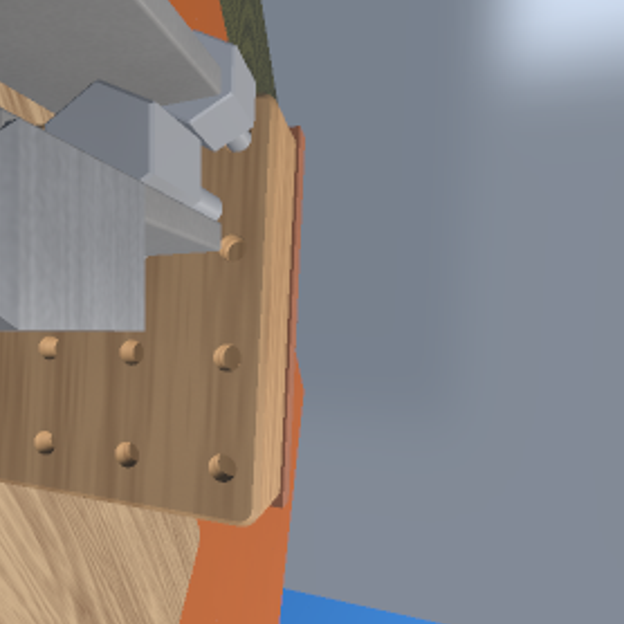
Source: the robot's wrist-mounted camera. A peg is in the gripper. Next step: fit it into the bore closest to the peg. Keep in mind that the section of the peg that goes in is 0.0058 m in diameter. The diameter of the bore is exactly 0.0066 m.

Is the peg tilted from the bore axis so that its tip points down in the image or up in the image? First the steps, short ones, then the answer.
Tip at (207, 209)
50 mm back along its center line: (97, 147)
If it were straight, that would be at (108, 133)
The difference has a component of 12.3 px down in the image
At about 7.66 px/mm, that's 12.3 / 7.66 = 1.6 mm
Its tail end leans asin(1.6 / 50) = 2° that way, so its tip points up in the image
=> Up
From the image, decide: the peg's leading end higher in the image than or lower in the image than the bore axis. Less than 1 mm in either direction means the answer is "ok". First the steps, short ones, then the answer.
Tip at (207, 209), bore at (232, 248)
Gap along the axis ≈ 33.6 mm
Pushed straight in, it lands at (242, 236)
Its miss has a component of 10.3 px up in the image
Scale that way ≈ 4.14 px/mm
Offset = 10.3 / 4.14 = 2.5 mm
=> Higher
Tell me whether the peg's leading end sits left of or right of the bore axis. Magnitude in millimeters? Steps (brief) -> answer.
Tip at (207, 209), bore at (232, 248)
Gap along the axis ≈ 33.6 mm
Pushed straight in, it lands at (242, 236)
Its miss has a component of 10.6 px right
Scale that way ≈ 4.34 px/mm
Offset = 10.6 / 4.34 = 2.4 mm
=> Right, 2.4 mm
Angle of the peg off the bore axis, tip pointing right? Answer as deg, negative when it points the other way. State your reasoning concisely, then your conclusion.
Tip at (207, 209)
50 mm back along its center line: (97, 147)
If it were straight, that would be at (108, 133)
The difference has a component of 11.8 px left
At about 7.34 px/mm, that's 11.8 / 7.34 = 1.6 mm
Its tail end leans asin(1.6 / 50) = 2° that way, so its tip points right
=> 2
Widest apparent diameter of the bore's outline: 29 px
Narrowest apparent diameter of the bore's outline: 26 px
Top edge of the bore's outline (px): (232, 234)
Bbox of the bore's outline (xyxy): [218, 234, 246, 261]
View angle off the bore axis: 15°
